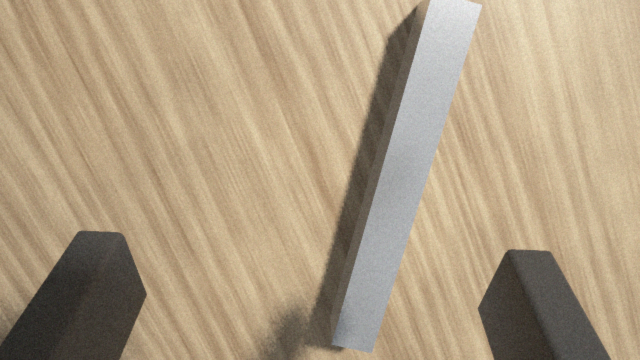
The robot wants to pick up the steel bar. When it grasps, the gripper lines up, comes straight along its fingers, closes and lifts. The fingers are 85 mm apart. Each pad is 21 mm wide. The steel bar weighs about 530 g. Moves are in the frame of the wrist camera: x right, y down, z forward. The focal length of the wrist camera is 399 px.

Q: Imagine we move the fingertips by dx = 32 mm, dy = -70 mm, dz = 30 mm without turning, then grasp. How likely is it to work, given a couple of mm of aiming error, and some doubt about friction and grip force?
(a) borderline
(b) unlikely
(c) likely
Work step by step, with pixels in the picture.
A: Open fingertips: (282, 22) and (550, 35)
Their height above the table: 48 mm
Way in: clear.
Between the pads: nothing. They close 22 mm short of it.
Answer: b

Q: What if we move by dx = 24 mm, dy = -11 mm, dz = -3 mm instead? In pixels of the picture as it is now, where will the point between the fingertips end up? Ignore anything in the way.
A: (417, 227)

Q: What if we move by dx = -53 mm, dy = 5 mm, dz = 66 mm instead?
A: (186, 247)
